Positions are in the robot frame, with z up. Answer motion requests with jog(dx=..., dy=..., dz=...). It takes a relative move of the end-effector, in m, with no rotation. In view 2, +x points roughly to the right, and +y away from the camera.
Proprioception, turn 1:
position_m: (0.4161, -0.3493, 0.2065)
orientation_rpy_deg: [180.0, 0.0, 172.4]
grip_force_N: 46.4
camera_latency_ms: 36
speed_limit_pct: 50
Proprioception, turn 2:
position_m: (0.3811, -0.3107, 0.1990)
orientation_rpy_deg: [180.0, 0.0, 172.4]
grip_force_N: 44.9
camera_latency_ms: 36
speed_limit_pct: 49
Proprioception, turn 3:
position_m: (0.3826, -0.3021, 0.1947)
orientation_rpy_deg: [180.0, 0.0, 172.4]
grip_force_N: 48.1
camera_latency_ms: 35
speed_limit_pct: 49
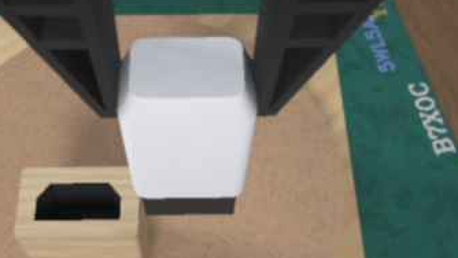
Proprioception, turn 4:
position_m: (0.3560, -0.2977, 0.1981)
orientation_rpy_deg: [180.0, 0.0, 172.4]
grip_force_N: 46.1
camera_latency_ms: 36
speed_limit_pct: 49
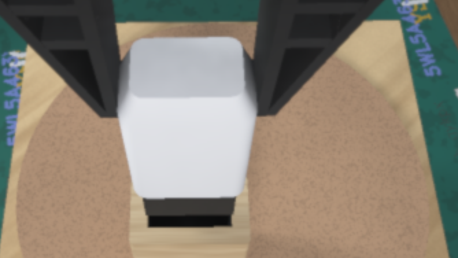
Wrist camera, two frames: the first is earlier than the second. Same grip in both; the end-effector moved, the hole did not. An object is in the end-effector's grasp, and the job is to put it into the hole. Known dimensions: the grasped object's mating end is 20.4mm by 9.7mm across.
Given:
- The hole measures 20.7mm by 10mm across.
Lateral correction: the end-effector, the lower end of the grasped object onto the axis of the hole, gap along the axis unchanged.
jog(dx=0.0000, dy=0.0000, dz=0.0000)

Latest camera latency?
36 ms

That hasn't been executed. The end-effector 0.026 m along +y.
jog(dx=0.0000, dy=0.0260, dz=0.0000)

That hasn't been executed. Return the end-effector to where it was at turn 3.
jog(dx=0.0266, dy=-0.0044, dz=-0.0034)
